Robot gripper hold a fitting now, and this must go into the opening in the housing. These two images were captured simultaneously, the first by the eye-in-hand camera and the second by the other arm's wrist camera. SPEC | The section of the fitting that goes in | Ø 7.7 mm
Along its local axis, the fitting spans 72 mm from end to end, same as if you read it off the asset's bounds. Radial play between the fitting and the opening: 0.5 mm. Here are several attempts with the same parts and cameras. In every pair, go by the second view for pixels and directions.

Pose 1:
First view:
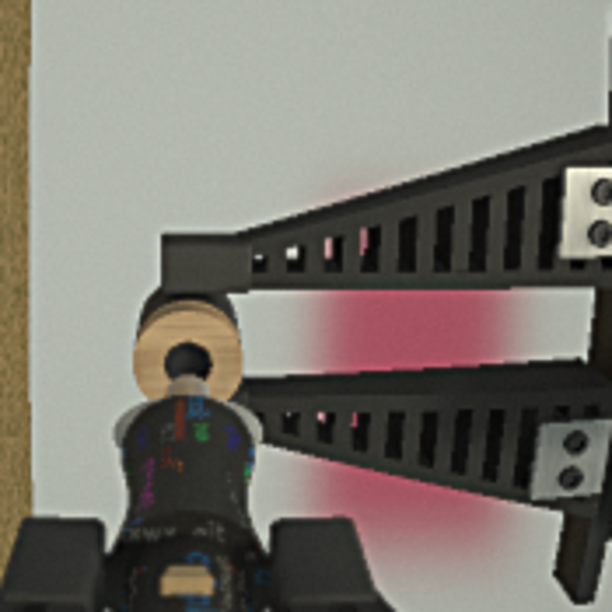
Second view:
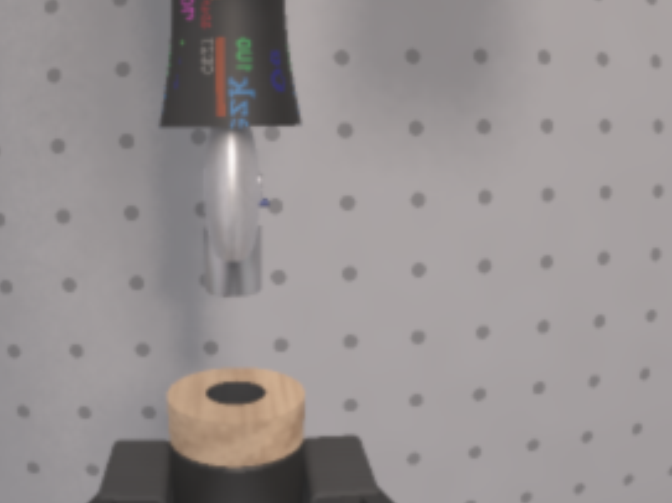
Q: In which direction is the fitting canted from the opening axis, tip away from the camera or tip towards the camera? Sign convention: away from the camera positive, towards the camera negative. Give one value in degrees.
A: 0
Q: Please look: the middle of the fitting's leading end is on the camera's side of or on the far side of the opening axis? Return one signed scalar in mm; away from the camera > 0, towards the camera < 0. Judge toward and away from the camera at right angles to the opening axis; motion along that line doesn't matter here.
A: 0.0
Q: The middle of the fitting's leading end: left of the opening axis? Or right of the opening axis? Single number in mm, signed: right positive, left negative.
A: 0.0
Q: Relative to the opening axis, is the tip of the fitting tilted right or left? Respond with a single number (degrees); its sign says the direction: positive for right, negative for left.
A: 0

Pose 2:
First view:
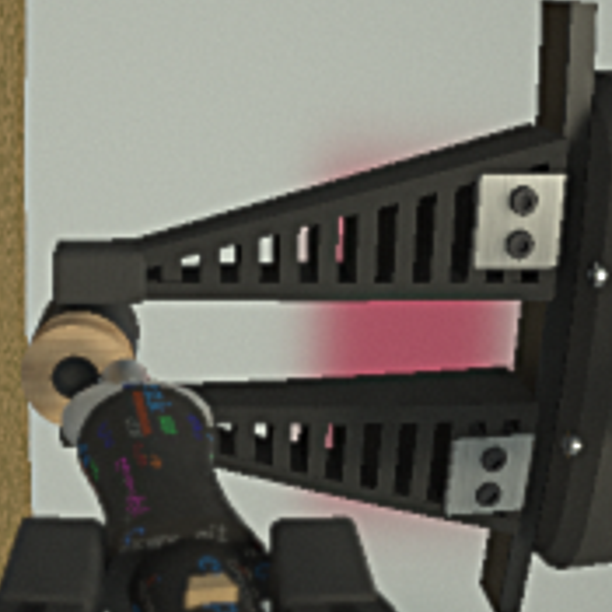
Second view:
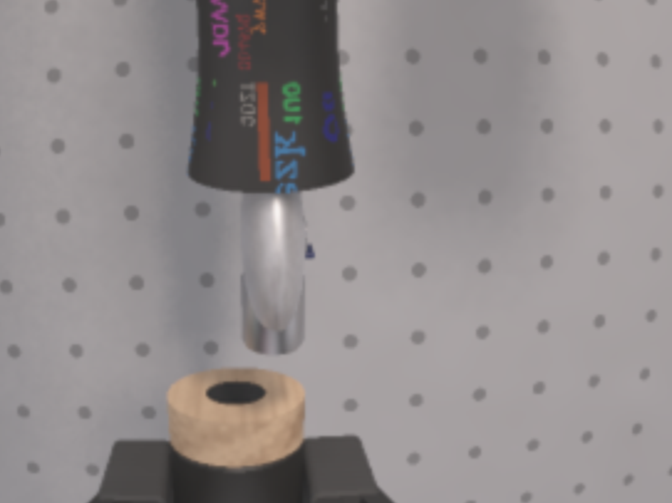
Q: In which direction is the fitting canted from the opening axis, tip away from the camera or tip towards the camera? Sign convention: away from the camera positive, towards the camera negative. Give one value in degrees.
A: 11
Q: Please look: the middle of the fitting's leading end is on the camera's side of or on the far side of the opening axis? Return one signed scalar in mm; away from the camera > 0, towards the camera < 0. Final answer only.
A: -8.9
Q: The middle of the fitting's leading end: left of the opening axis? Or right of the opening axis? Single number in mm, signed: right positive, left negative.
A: 5.1
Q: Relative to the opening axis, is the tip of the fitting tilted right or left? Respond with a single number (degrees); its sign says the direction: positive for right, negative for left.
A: 1

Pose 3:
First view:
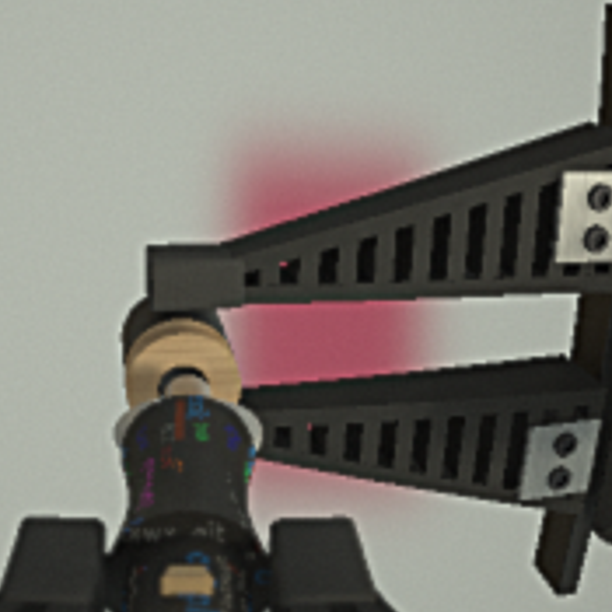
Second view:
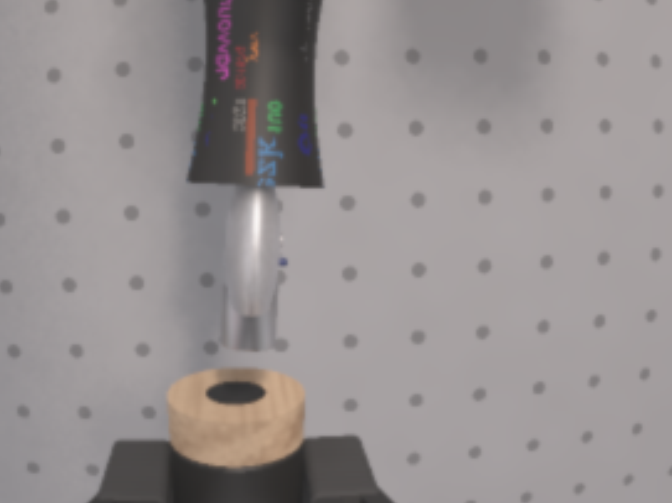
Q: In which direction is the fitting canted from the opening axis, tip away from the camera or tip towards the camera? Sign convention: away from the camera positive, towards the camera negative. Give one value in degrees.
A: -6
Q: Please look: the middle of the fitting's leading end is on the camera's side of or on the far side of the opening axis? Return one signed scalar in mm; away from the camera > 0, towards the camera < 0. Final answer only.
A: -0.1
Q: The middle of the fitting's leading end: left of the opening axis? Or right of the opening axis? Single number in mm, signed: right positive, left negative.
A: 1.8
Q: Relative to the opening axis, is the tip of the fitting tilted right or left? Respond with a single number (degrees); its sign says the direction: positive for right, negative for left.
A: -4

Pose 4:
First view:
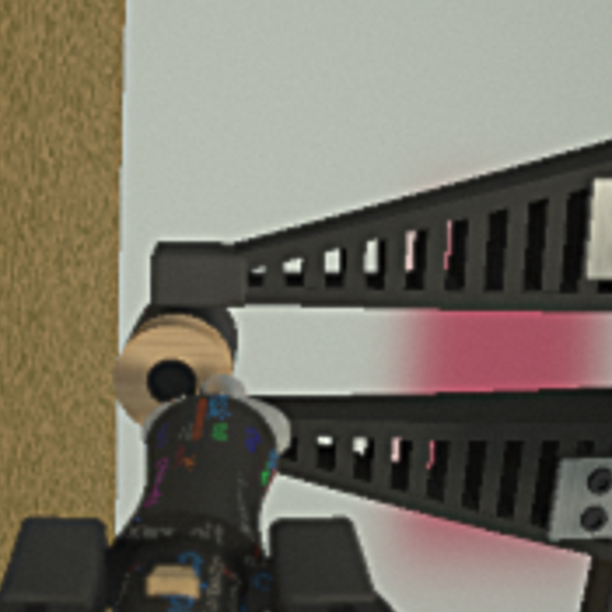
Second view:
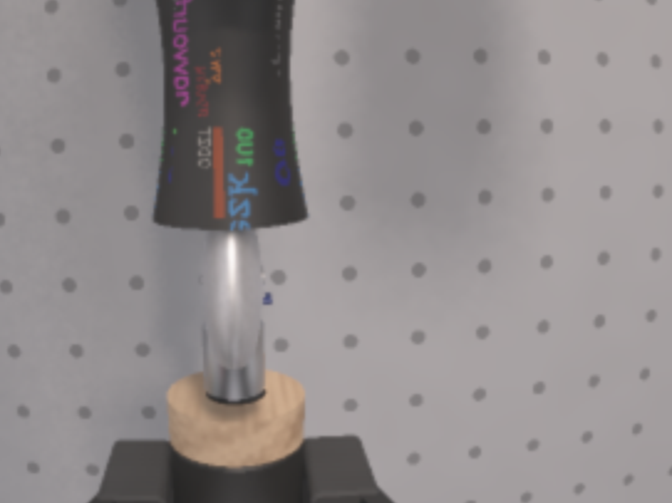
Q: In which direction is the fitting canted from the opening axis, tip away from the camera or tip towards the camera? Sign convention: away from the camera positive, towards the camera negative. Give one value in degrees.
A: 0
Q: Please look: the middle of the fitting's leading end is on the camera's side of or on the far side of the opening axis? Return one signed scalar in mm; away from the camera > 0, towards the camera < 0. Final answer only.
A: -8.7
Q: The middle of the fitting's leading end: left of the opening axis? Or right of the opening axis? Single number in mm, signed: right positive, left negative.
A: -0.1
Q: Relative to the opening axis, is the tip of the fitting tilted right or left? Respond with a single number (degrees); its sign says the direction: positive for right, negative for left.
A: 0

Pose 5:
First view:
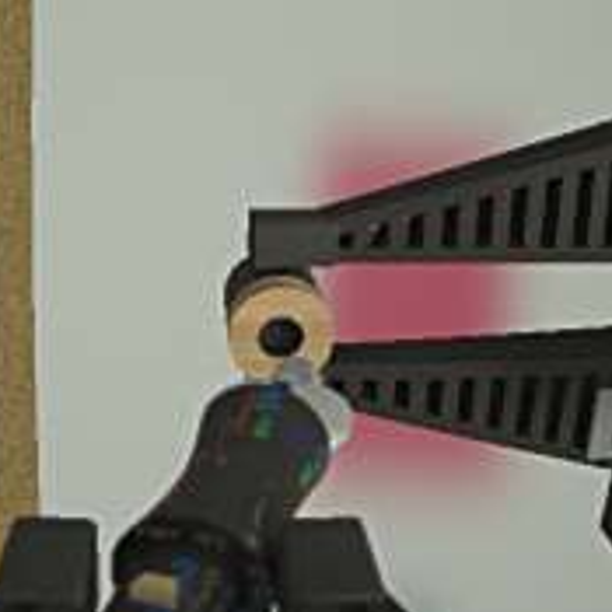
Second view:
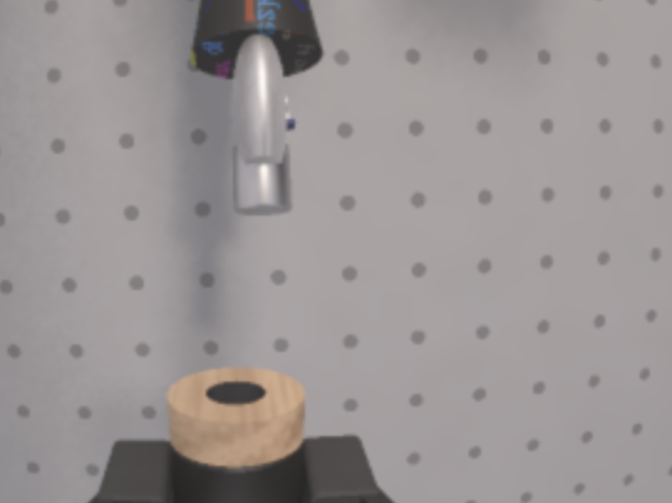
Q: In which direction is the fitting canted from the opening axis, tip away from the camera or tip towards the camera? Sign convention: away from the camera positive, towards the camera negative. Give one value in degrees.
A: -18
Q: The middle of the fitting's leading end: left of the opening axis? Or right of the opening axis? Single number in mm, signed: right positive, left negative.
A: 4.1
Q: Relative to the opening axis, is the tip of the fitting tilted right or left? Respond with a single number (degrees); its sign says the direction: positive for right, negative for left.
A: 1
